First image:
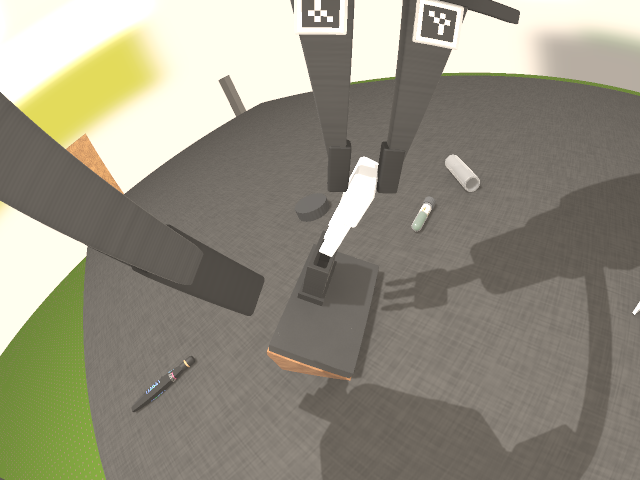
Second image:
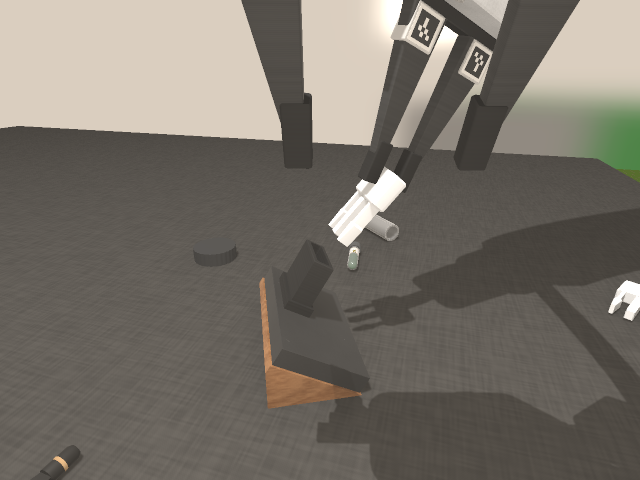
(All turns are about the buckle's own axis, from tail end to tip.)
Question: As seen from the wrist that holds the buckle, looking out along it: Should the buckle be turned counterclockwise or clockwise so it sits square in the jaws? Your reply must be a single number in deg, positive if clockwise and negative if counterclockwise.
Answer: -15

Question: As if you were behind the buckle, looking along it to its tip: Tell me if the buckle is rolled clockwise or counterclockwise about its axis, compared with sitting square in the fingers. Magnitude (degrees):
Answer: Clockwise, 15 degrees
